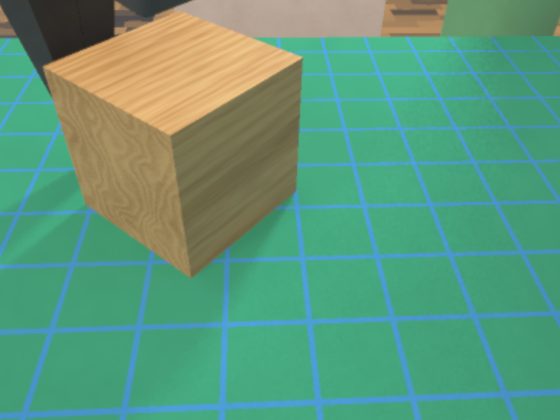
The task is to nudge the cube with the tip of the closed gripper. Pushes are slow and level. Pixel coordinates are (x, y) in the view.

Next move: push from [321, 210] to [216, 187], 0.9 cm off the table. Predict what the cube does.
It slides along with almost no turn.
